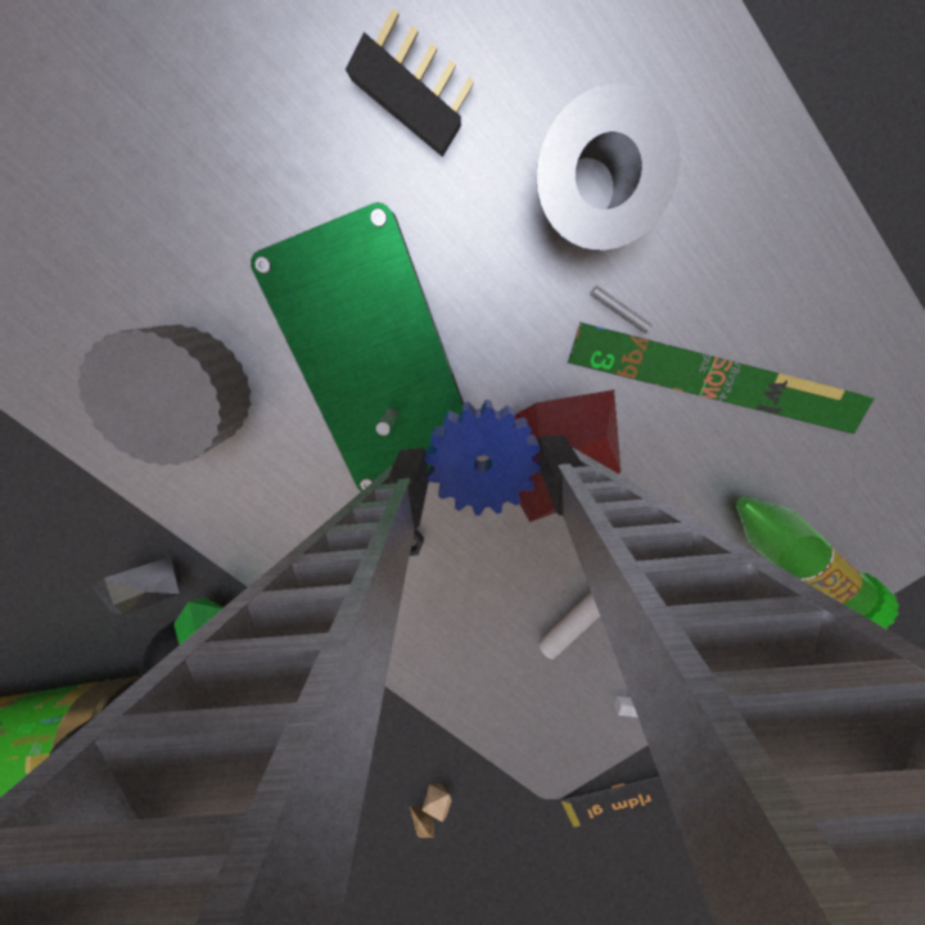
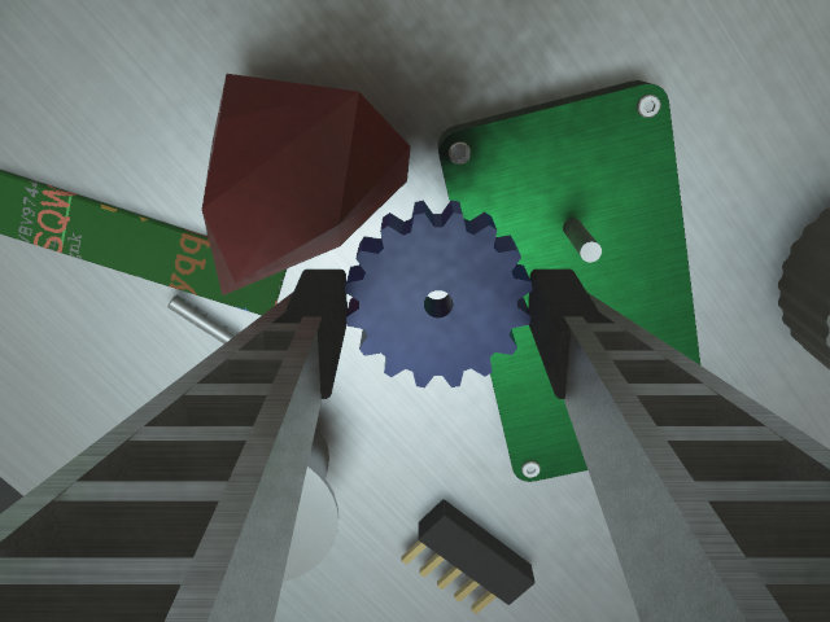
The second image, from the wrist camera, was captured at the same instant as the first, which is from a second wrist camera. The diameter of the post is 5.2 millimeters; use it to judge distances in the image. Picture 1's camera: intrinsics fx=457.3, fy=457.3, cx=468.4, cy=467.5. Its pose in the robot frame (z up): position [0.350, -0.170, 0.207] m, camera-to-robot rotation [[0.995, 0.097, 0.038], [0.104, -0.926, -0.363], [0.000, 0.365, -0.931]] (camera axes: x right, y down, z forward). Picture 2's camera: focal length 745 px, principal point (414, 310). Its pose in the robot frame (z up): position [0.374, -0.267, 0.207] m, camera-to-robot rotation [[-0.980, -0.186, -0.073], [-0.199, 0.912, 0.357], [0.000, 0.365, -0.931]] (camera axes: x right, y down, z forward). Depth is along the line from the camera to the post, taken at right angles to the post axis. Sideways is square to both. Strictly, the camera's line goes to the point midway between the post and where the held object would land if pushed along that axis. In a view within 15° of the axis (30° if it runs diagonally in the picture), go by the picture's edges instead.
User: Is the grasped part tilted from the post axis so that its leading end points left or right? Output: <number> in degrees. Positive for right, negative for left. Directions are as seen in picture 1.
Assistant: 0.0

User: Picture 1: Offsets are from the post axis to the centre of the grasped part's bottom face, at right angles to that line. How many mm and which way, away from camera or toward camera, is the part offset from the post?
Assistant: 11.8 mm toward the camera.

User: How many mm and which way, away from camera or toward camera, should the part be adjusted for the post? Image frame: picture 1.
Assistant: 11.8 mm away from the camera.
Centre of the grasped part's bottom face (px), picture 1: (482, 453)
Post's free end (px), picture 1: (382, 428)
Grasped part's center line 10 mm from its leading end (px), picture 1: (483, 463)
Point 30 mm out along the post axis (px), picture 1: (367, 454)
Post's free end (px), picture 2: (591, 252)
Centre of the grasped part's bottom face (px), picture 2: (436, 286)
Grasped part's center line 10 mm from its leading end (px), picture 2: (438, 304)
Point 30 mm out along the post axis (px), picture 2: (623, 294)
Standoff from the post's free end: 3.19 cm
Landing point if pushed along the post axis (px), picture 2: (433, 242)
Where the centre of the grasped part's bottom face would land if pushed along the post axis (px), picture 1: (480, 425)

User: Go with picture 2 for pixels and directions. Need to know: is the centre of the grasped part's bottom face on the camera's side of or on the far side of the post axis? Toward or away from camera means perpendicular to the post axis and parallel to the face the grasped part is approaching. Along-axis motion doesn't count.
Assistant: Camera's side

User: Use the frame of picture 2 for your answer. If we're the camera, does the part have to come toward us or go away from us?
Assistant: away from us

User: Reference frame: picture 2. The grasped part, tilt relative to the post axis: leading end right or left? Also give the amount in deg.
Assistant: 0.0°

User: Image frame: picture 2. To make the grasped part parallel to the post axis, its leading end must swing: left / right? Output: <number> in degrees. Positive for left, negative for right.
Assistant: 0.0
